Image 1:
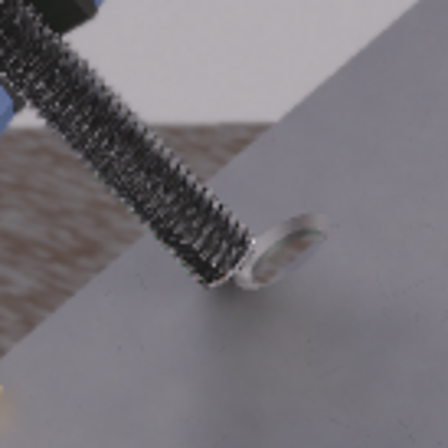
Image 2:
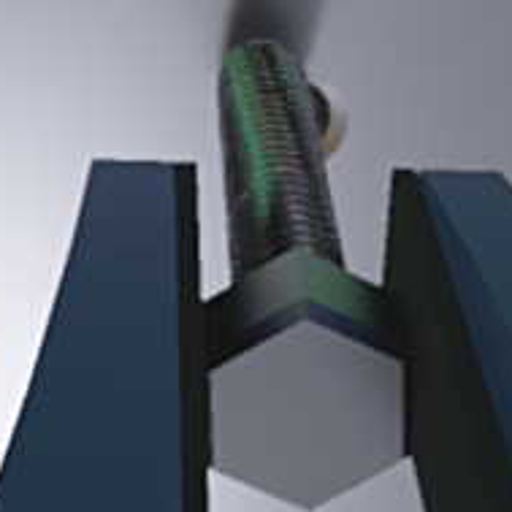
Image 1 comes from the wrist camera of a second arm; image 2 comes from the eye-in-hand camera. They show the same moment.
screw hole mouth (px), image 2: [283, 123]
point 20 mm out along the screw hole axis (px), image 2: [309, 290]
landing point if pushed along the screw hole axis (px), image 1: [234, 269]
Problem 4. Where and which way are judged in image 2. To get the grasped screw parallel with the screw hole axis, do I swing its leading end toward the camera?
yes
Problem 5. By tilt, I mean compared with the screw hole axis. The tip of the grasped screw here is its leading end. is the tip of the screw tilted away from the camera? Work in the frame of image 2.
yes
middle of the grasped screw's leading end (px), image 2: [261, 80]
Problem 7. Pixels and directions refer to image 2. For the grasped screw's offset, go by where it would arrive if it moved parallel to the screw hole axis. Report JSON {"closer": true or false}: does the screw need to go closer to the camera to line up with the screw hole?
{"closer": false}
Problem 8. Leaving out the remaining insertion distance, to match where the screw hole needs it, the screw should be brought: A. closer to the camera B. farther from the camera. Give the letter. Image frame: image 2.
B
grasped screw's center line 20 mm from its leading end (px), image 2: [277, 200]
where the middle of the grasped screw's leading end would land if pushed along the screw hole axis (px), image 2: [260, 74]
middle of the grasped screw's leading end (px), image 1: [230, 263]
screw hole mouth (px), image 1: [281, 250]
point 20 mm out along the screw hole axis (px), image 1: [177, 102]
